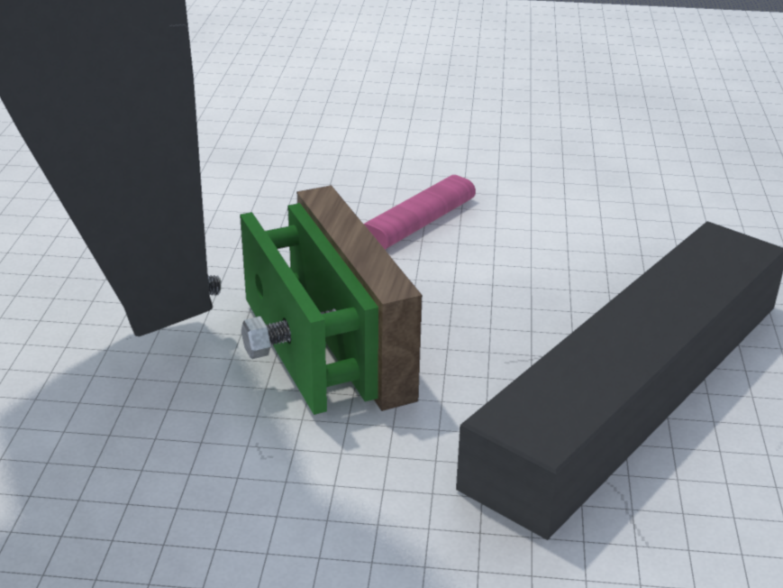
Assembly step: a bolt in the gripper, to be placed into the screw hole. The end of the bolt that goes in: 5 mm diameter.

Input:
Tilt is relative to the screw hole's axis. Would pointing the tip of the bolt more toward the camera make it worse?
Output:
No
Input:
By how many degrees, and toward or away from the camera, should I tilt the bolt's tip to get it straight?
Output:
9 degrees, toward the camera.
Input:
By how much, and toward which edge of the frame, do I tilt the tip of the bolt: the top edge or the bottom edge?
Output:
13° toward the top edge
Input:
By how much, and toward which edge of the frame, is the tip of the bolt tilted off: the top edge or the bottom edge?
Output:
13° toward the bottom edge
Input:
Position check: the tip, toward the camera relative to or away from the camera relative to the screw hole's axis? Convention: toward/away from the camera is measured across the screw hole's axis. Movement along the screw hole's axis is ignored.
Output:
away
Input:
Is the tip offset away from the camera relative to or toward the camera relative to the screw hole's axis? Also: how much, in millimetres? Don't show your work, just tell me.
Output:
away, 3.5 mm
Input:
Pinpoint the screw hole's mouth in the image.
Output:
[259, 286]
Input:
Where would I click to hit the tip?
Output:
[218, 285]
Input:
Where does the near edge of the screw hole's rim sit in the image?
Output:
[262, 285]
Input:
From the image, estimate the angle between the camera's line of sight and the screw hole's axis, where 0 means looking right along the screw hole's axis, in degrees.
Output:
77°
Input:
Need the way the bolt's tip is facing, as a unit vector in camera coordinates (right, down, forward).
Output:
[0.88, 0.01, 0.48]
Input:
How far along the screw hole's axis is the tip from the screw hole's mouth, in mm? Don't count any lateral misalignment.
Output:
8.9 mm
